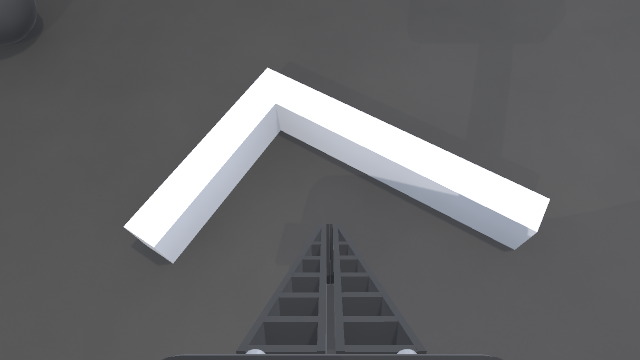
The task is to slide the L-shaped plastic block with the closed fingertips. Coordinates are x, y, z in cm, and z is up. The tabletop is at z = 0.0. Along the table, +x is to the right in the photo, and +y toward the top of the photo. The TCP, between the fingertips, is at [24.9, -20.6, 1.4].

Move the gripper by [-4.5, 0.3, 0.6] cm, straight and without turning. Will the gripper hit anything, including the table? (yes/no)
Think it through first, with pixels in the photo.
Path of the gripper's tip: [329, 227] to [221, 216]
Height above the table: 1.4 cm to 2.1 cm
Nothing is in the way.
Answer: no

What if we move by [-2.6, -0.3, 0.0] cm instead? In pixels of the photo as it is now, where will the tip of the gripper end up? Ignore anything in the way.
[267, 236]

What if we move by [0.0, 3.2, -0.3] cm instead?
[328, 166]

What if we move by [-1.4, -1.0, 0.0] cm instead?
[295, 251]

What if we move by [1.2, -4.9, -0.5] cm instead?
[362, 354]
